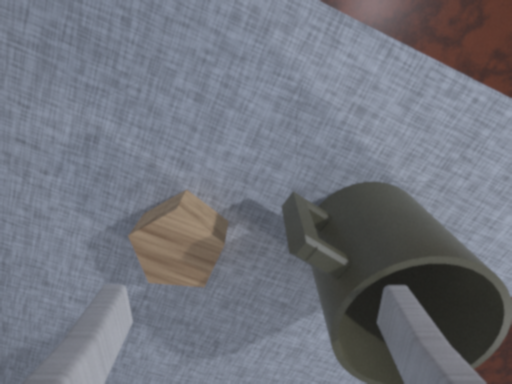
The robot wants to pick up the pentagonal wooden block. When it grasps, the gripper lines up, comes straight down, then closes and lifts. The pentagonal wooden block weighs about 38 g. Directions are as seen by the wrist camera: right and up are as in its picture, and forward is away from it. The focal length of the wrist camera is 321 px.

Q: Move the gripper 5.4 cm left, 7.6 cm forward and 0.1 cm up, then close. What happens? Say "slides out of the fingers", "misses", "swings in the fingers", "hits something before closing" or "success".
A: success
